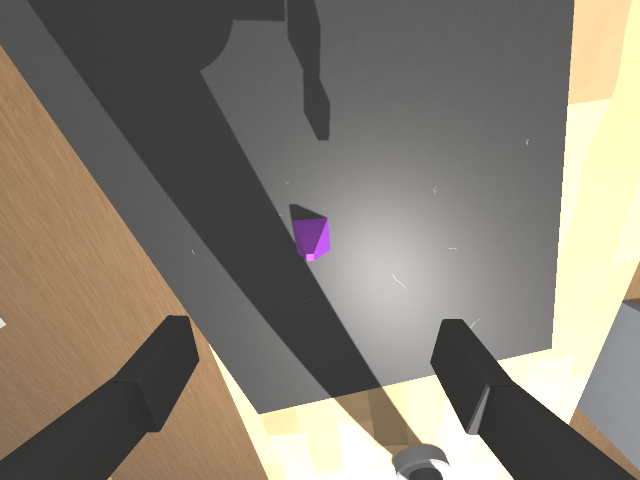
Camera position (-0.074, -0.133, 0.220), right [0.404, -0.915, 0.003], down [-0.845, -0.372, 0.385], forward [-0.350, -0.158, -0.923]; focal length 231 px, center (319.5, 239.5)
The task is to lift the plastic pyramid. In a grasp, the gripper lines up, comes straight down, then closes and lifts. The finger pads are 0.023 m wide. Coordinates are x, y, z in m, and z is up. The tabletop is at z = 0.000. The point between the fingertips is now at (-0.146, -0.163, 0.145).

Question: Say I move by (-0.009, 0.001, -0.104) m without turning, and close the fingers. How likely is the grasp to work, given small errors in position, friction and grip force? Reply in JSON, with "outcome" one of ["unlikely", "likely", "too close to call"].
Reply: {"outcome": "likely"}

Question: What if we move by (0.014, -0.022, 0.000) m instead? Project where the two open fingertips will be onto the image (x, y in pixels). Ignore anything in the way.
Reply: (254, 331) and (497, 334)

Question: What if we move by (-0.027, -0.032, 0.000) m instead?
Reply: (249, 396) and (458, 398)
